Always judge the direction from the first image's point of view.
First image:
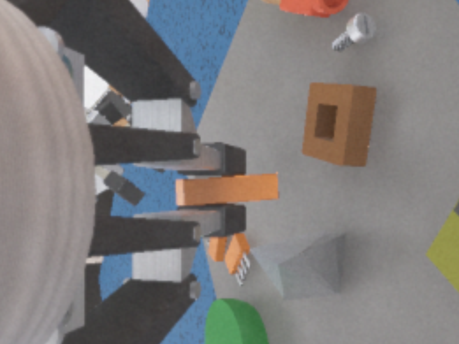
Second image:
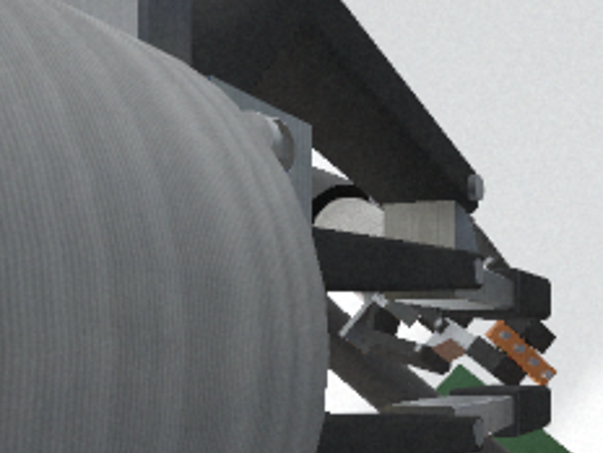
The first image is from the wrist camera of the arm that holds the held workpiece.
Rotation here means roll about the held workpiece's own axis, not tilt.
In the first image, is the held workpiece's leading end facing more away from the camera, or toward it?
Away
